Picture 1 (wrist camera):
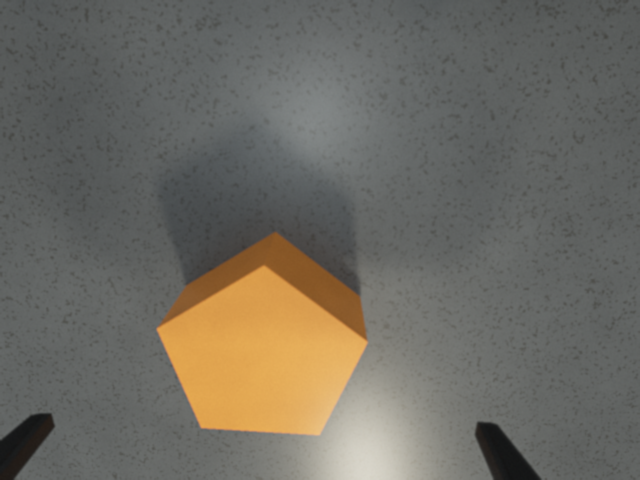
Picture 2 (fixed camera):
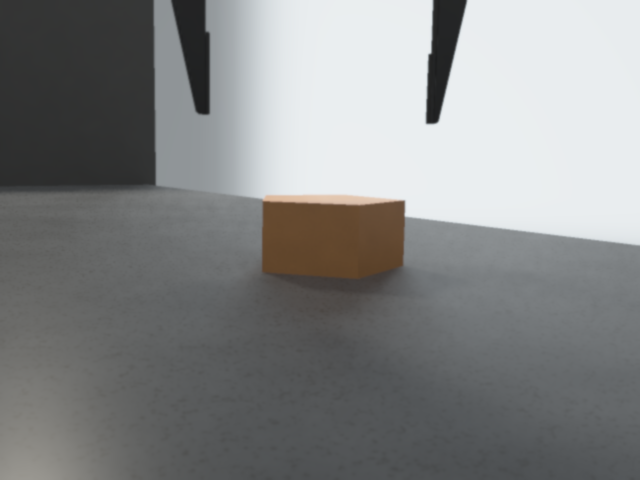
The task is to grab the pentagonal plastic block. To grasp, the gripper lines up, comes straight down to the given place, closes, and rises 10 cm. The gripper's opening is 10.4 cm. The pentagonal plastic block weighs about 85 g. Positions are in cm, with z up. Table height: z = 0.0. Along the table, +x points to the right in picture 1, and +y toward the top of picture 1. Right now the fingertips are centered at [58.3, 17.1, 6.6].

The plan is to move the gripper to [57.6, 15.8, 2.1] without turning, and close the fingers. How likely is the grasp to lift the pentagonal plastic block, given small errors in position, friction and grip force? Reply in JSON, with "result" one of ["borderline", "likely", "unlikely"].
{"result": "likely"}
